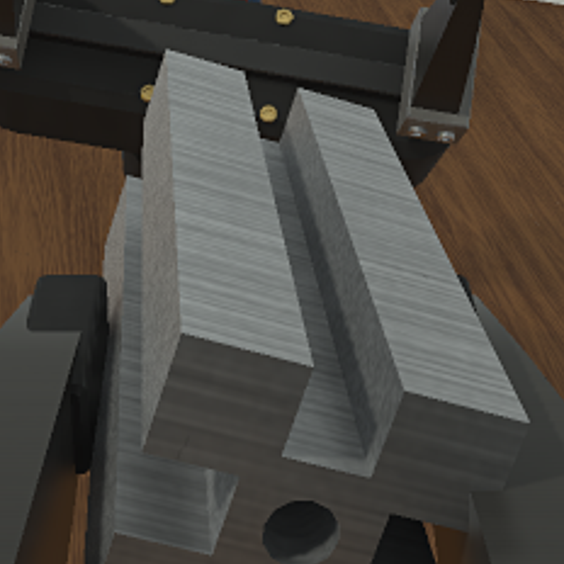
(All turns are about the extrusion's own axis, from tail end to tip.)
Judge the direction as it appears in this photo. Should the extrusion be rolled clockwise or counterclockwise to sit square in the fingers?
counterclockwise
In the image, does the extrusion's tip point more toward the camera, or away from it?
away
